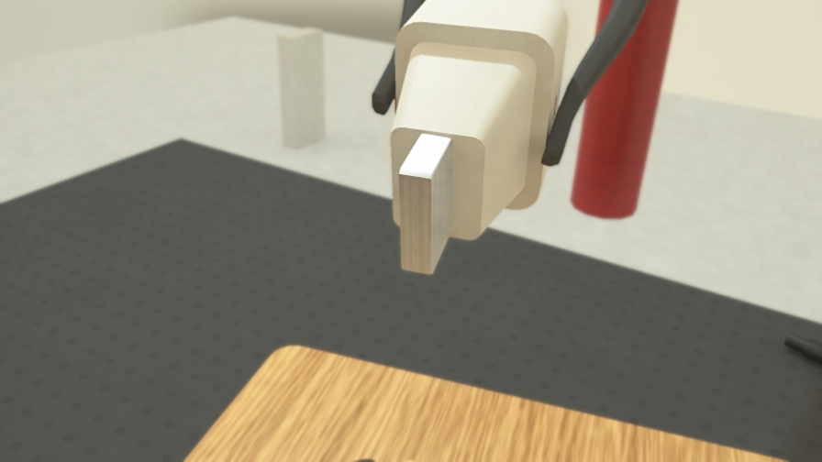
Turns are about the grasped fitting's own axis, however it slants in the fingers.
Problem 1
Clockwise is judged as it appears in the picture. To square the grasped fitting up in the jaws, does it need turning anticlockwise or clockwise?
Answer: Clockwise
